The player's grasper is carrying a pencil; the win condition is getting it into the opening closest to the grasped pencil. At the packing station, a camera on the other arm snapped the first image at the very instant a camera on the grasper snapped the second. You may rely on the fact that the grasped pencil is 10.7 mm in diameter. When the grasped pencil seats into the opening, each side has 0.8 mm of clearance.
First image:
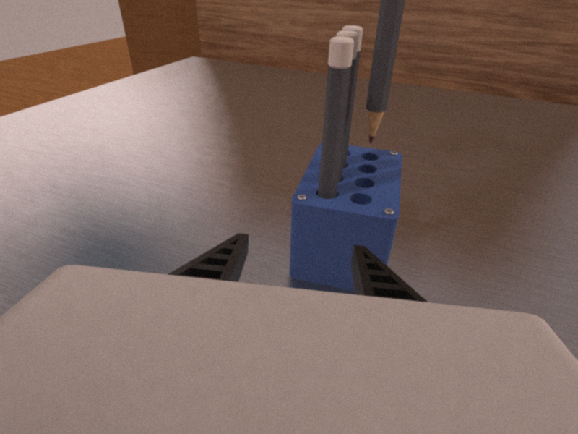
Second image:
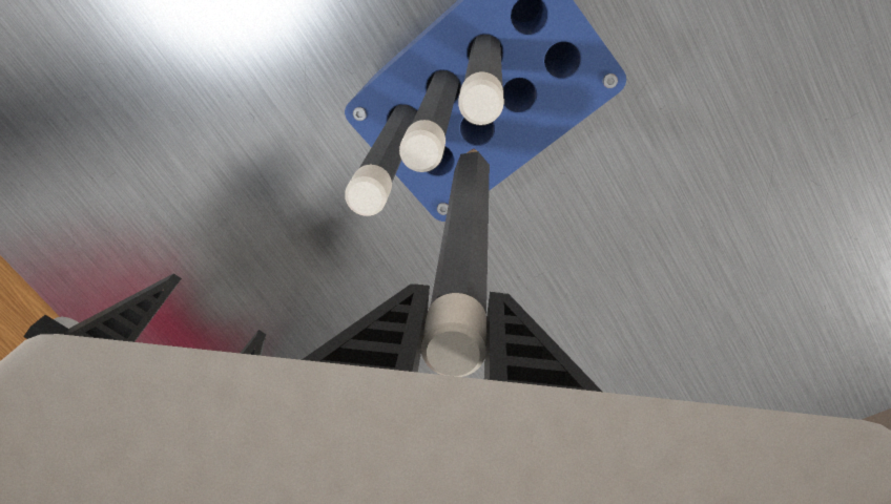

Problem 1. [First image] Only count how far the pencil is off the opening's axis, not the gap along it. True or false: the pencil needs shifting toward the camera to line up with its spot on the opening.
False
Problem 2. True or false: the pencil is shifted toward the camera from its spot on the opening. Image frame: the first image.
True
